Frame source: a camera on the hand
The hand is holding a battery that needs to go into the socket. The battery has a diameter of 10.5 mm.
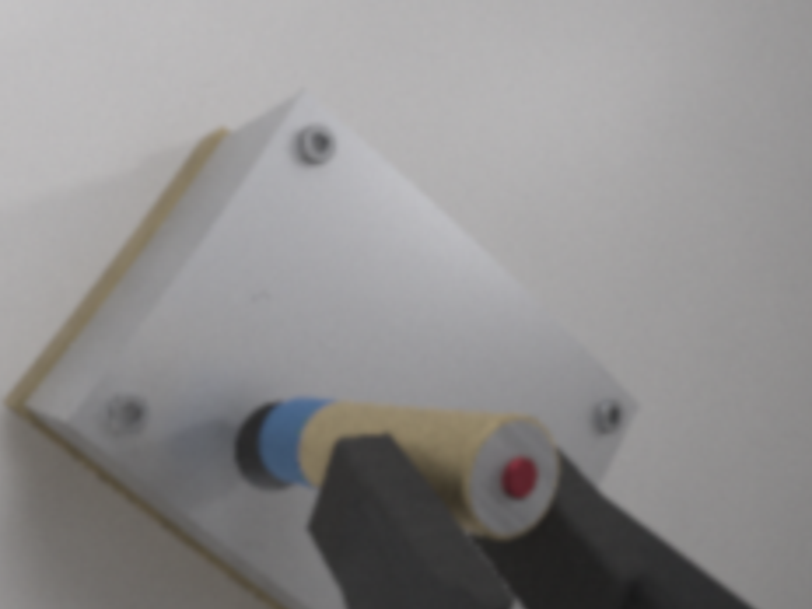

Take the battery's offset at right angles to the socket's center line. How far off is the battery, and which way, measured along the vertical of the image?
1.5 mm toward the top

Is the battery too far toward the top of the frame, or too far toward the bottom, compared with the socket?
Too far toward the top

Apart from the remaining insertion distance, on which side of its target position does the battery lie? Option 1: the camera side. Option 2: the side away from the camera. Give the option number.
1
